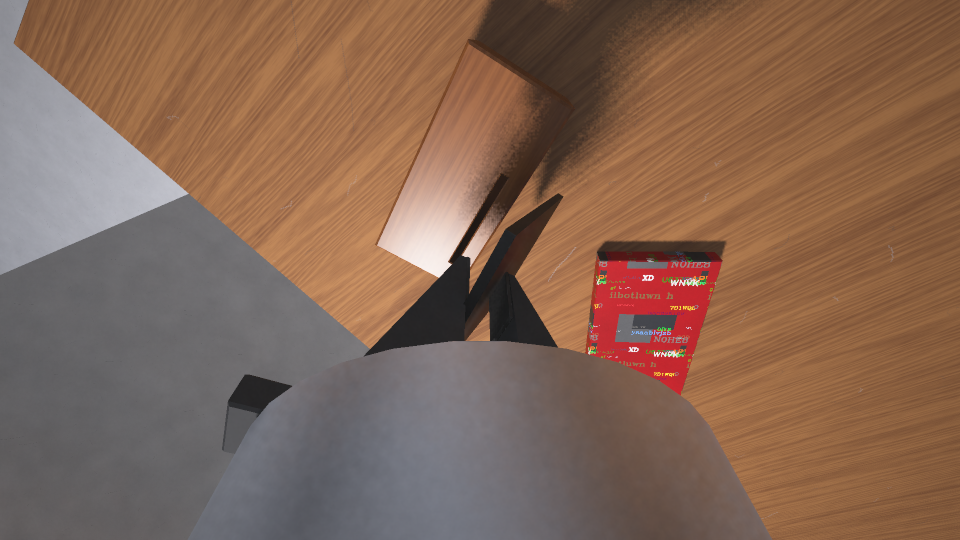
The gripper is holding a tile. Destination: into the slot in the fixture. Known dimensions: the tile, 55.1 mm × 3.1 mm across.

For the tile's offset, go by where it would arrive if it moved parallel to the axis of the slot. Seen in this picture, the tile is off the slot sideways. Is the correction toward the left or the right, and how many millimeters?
Toward the left, 28.6 mm
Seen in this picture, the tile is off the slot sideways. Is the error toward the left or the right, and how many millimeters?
Toward the right, 28.6 mm
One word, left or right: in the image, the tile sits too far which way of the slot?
right
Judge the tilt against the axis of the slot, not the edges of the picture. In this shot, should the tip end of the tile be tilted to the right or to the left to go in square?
It should be tilted to the left.
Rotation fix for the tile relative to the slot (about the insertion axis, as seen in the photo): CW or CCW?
CW
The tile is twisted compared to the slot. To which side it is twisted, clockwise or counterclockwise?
Counterclockwise
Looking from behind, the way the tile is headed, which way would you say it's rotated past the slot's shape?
Counterclockwise.
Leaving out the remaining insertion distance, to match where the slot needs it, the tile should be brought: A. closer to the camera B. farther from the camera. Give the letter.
A
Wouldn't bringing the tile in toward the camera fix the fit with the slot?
Yes
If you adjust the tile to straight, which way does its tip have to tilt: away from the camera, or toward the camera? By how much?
Toward the camera, 12 degrees
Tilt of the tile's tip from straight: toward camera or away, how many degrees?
Away, 12°
